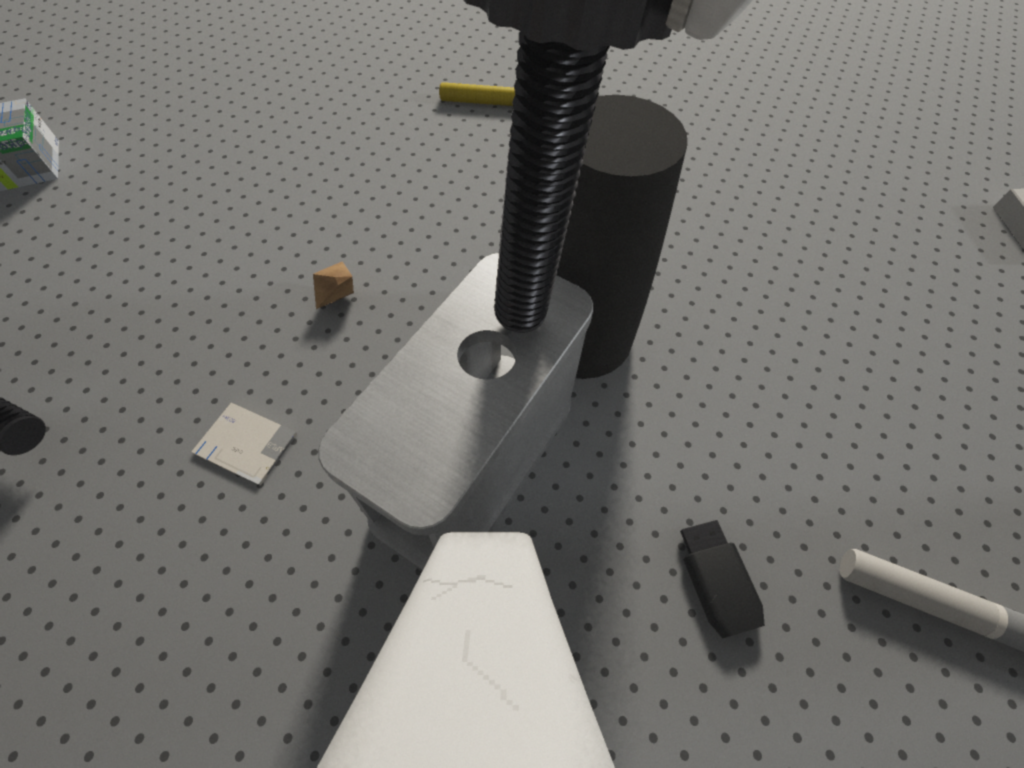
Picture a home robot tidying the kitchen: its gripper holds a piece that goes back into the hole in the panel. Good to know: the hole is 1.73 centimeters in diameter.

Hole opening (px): [486, 354]
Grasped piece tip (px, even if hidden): [520, 312]
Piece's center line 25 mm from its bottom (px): [529, 255]
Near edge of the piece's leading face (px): [520, 332]
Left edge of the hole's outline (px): [457, 353]
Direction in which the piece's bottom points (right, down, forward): [-0.08, 0.47, 0.88]
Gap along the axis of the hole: 5 mm
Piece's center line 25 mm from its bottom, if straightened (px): [523, 252]
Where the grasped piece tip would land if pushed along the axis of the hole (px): [519, 321]
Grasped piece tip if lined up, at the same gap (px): [486, 345]
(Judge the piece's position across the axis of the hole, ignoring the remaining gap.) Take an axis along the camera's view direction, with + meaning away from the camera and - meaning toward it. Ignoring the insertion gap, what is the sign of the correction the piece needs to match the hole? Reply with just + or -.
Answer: -
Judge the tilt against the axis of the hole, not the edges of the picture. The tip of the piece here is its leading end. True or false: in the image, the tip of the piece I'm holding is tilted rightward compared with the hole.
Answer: False
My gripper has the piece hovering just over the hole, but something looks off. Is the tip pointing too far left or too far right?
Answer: Too far left.
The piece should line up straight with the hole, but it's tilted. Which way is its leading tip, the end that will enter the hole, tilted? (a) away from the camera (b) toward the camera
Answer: a
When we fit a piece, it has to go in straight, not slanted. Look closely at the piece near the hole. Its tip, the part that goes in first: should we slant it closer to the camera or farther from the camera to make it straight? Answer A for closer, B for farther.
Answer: A
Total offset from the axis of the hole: 15 mm
